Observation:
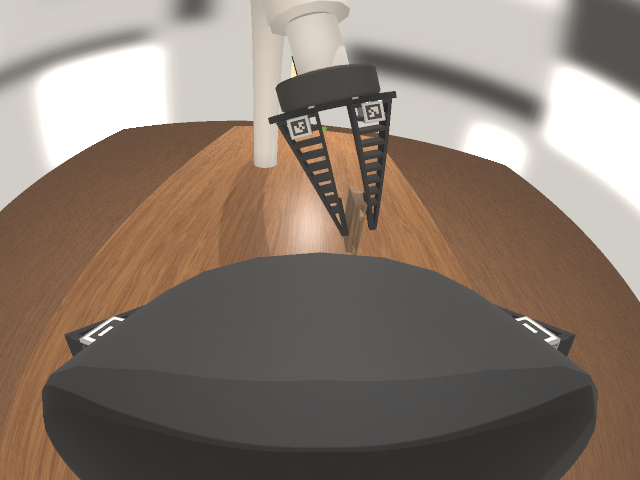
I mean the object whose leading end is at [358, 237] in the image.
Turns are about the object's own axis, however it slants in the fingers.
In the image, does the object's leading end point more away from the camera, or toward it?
toward
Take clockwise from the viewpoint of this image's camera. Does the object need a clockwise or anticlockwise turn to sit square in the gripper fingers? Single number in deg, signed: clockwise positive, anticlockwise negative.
-19
